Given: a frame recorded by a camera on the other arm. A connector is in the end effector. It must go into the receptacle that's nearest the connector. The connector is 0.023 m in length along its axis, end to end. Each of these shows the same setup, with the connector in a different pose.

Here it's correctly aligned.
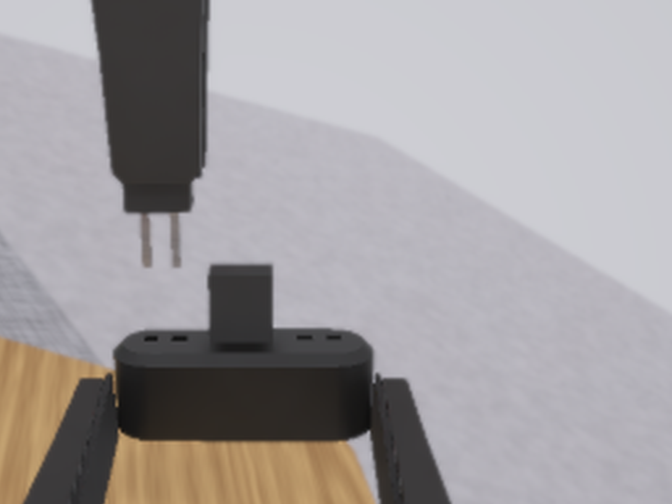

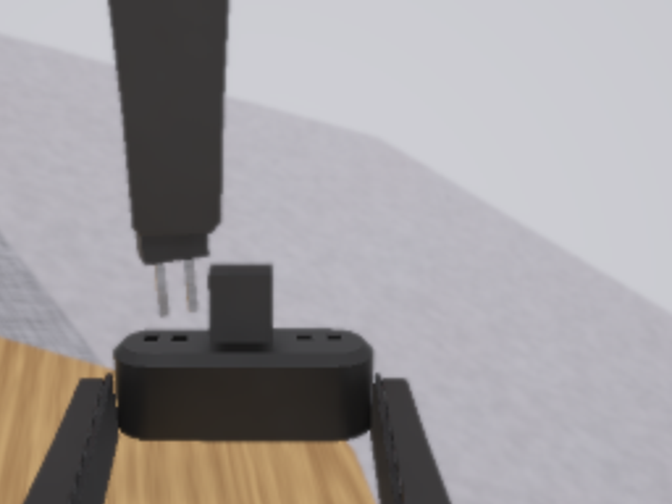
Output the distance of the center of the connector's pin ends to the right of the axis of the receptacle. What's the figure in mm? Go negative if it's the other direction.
2.5
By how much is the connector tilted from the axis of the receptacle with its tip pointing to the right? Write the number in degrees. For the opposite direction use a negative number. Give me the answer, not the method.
2.9
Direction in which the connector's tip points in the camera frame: [0.06, 0.93, 0.36]

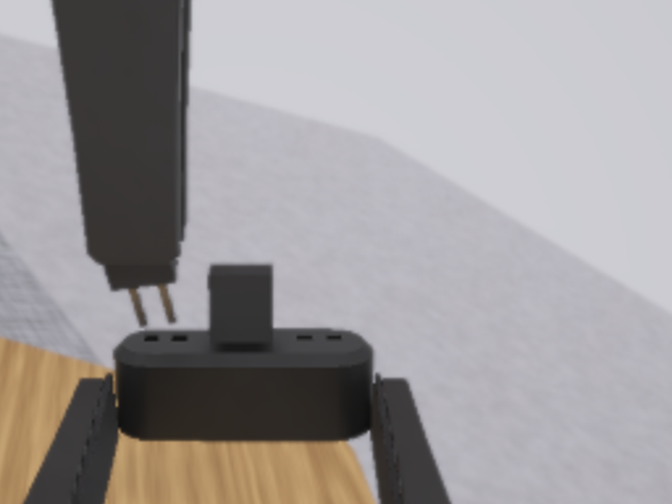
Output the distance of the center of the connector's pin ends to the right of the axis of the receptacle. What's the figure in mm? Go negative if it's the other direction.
-1.1
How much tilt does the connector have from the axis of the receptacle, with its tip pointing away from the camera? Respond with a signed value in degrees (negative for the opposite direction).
17.8
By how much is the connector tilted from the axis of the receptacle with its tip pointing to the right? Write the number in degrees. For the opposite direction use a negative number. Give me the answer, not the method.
10.5
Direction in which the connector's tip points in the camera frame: [0.17, 0.76, 0.63]

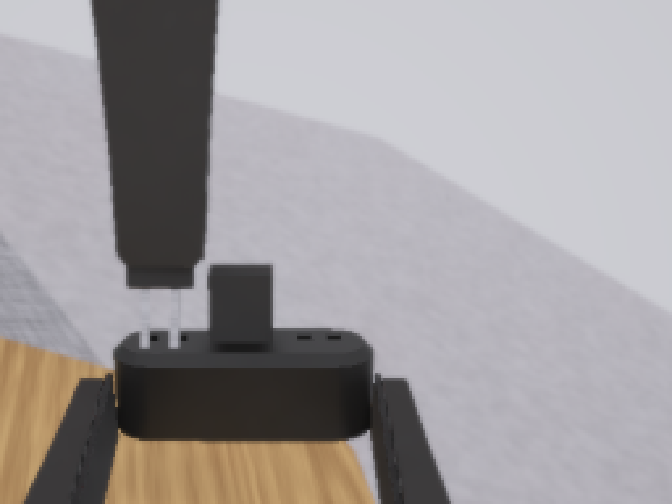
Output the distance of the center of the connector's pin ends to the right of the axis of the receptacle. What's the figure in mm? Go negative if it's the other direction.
-1.1
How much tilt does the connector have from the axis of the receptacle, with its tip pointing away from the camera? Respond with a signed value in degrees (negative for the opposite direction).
-21.2
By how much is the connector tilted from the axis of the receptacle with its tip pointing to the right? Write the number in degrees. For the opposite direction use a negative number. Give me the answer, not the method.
-3.2
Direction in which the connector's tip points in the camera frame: [-0.01, 1.00, -0.01]

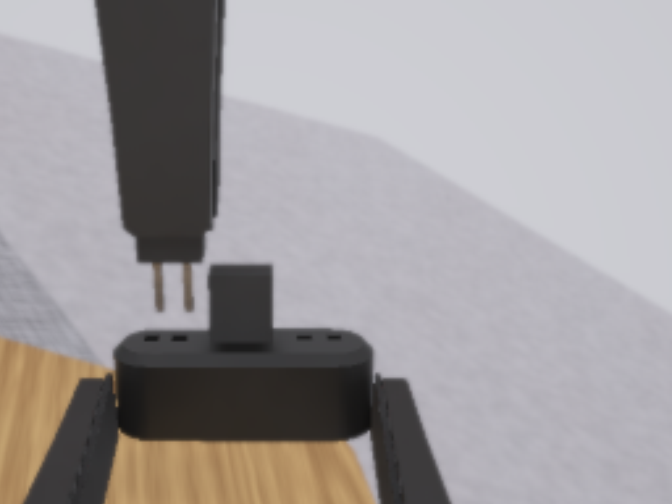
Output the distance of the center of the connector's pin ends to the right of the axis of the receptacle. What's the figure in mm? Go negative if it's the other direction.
1.9
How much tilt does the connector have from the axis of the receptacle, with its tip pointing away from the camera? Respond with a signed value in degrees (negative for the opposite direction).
6.3
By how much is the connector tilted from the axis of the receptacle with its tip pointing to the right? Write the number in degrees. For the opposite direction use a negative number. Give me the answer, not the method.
0.9
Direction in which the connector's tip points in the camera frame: [0.02, 0.89, 0.46]

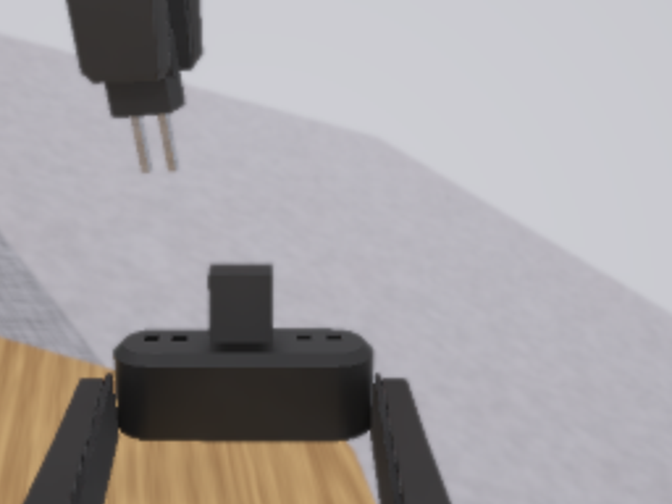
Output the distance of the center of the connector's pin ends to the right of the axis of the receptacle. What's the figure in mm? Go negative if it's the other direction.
0.4
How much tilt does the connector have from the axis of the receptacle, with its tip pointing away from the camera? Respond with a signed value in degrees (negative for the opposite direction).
0.9
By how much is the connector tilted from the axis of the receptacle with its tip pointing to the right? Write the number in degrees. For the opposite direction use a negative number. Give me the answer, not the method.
8.2
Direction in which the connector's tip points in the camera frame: [0.16, 0.91, 0.38]

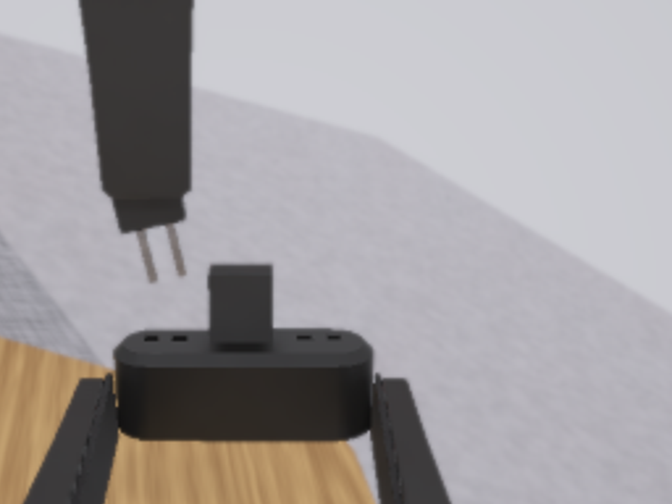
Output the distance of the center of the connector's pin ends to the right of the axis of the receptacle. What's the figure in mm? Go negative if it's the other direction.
1.0
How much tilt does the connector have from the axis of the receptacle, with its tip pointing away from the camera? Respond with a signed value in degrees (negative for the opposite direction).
0.8
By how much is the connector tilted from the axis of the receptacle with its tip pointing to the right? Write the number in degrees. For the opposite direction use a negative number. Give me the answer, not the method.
11.2
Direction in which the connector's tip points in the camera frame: [0.21, 0.90, 0.38]

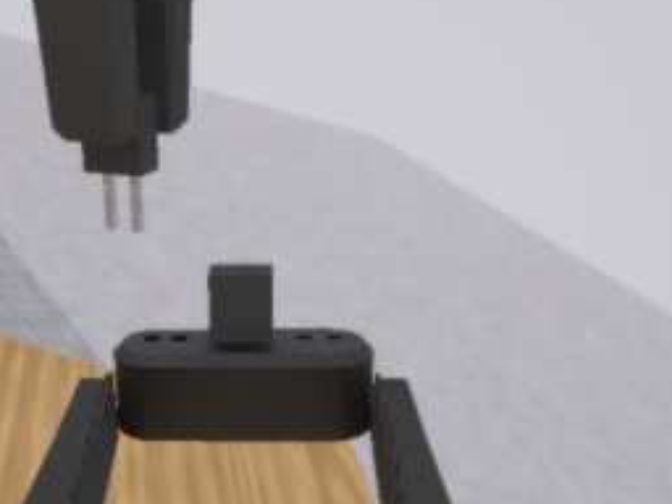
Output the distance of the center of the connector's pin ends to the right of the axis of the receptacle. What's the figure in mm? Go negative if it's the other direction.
-6.1
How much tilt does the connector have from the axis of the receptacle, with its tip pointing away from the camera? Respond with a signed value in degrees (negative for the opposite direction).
0.0
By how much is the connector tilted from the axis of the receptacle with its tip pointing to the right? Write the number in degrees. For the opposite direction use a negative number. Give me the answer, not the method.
0.0
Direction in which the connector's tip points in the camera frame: [0.01, 0.93, 0.36]
